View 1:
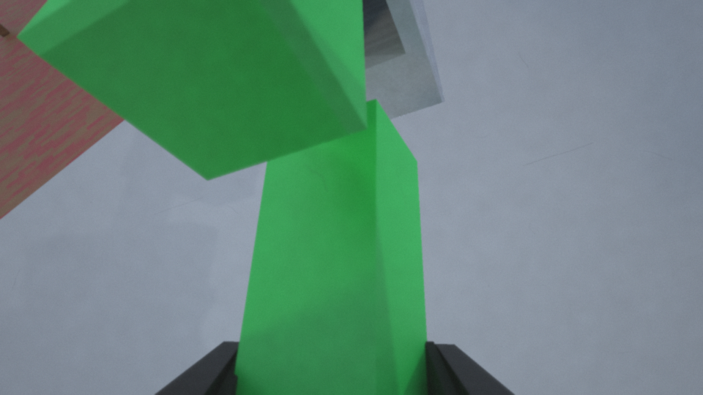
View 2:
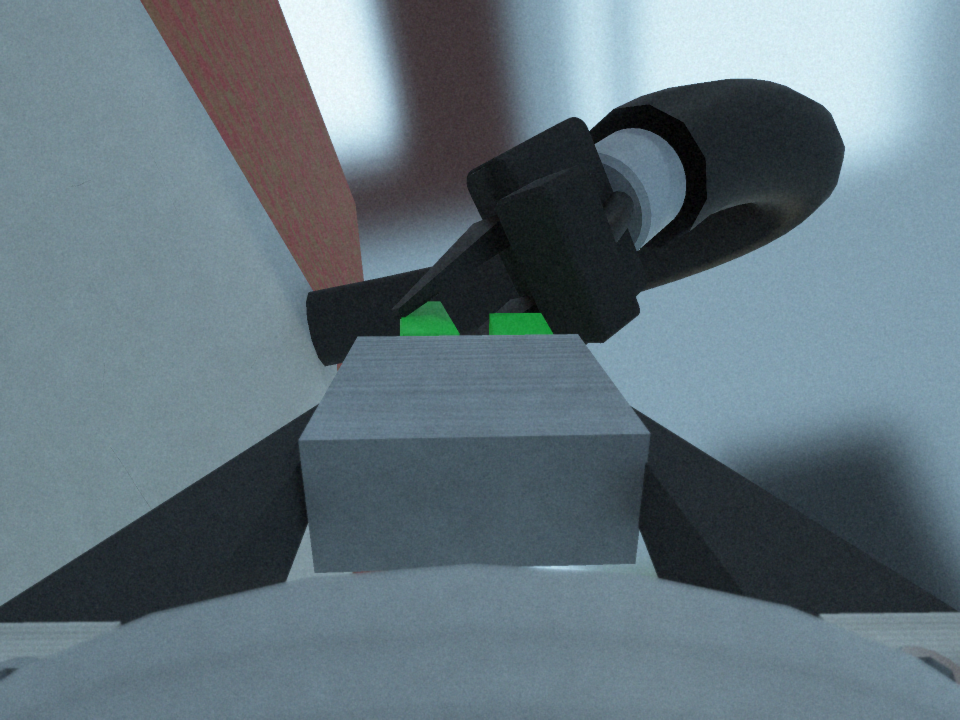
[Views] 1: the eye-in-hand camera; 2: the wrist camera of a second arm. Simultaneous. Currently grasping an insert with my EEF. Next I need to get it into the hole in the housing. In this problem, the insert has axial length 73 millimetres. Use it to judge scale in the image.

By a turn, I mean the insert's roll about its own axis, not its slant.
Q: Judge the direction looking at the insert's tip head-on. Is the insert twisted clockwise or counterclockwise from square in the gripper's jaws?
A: Clockwise

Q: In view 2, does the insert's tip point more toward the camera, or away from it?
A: Toward

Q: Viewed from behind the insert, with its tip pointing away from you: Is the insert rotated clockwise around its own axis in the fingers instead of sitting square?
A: No
